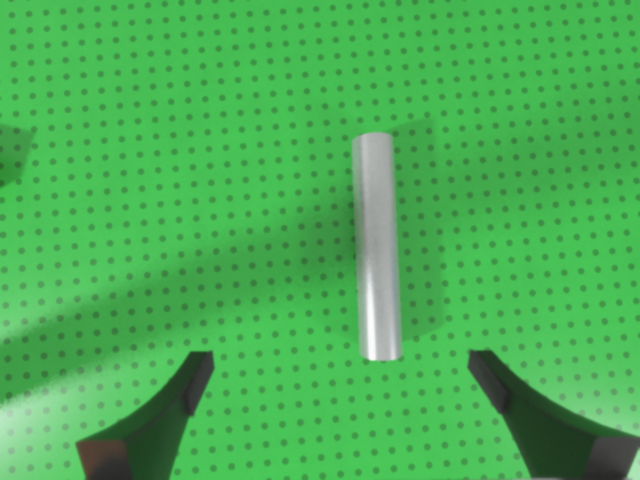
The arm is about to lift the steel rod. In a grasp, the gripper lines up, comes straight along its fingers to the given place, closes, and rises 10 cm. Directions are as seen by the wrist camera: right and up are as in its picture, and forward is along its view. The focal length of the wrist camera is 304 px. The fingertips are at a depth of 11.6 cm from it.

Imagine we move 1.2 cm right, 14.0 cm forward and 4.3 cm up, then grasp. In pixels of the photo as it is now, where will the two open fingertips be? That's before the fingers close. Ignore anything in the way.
(286, 242) and (402, 242)

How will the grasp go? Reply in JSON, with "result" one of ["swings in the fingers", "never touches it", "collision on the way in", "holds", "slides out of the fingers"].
{"result": "holds"}
